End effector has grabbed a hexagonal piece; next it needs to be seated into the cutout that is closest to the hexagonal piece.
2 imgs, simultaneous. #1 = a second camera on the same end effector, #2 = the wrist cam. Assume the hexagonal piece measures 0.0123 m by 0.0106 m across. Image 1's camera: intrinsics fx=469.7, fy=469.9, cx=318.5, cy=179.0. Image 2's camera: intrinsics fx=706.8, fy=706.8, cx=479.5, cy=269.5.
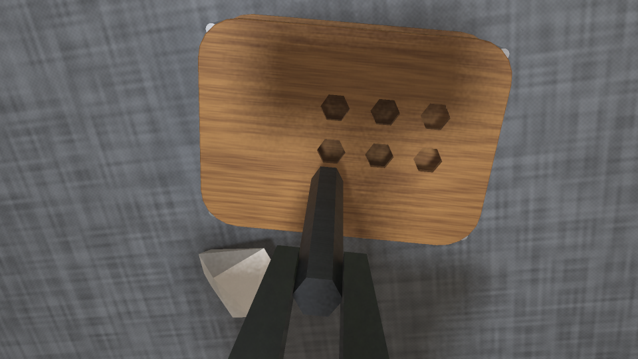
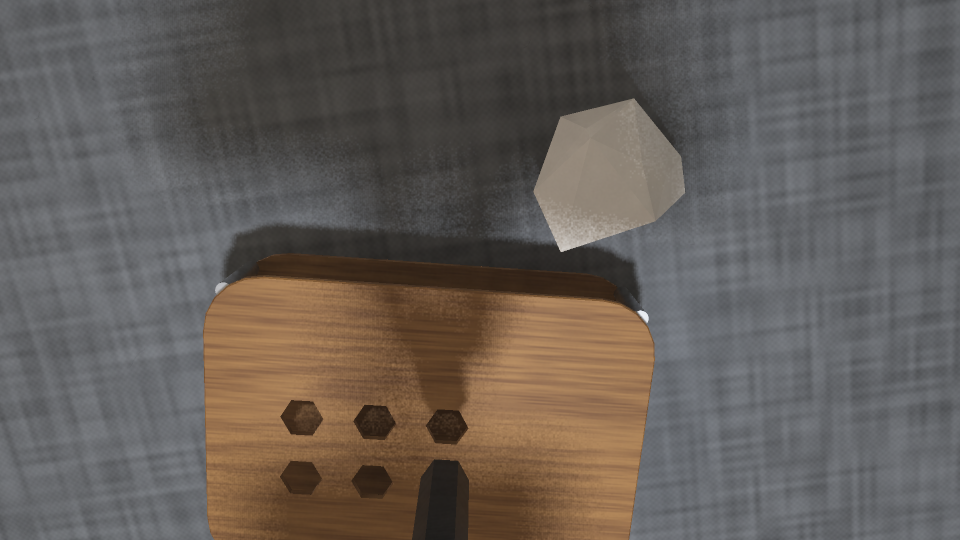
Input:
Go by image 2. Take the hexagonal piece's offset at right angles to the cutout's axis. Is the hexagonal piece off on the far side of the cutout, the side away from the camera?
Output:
No
